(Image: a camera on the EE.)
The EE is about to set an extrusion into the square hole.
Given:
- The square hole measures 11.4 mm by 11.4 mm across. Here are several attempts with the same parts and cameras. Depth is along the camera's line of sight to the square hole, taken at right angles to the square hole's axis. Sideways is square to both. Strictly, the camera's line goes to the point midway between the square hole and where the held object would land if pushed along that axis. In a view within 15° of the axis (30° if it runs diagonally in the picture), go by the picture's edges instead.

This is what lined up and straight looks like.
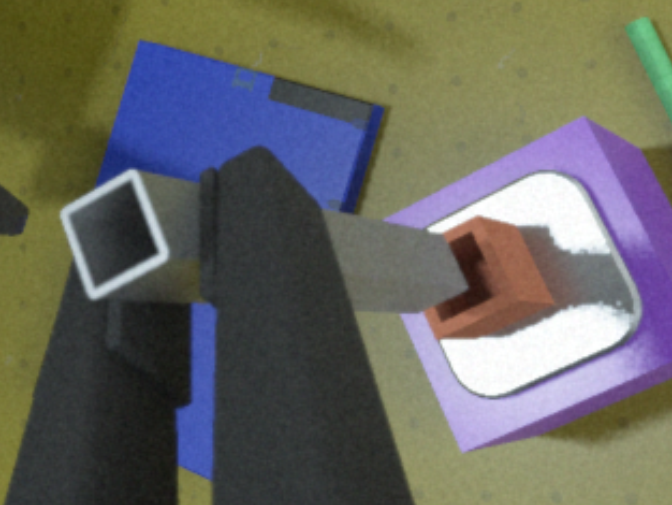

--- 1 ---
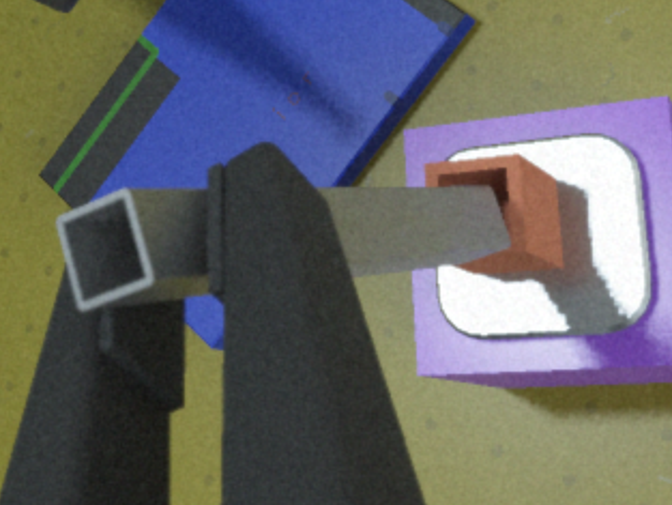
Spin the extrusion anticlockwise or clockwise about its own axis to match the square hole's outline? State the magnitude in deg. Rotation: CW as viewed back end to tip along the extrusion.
13° clockwise
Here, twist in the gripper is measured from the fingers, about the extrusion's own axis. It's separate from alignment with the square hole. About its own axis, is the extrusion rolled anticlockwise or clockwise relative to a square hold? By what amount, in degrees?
8° clockwise
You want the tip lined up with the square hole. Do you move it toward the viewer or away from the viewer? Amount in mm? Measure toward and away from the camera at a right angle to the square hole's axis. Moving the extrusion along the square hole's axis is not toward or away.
3 mm away
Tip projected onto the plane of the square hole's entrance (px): [481, 229]

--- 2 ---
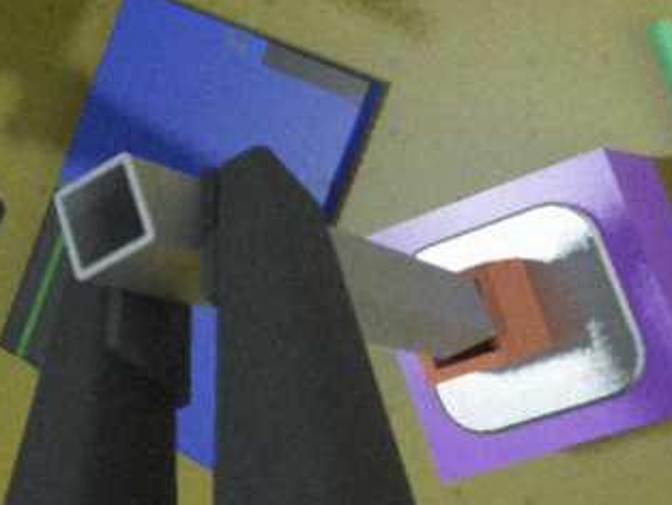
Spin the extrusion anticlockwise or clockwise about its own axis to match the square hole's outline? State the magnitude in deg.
6° clockwise
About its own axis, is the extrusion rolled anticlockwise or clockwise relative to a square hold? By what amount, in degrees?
0°
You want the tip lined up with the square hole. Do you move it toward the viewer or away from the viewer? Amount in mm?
1 mm away
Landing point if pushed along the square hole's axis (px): [462, 316]

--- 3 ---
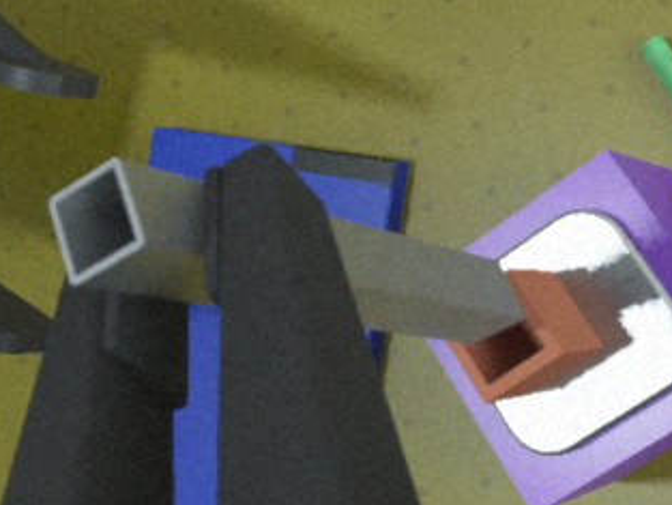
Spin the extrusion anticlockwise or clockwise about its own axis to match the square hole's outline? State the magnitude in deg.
8° anticlockwise
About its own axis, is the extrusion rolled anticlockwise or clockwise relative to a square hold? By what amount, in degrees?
0°
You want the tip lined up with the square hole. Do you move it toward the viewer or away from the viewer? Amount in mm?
3 mm away
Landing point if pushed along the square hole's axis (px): [509, 302]
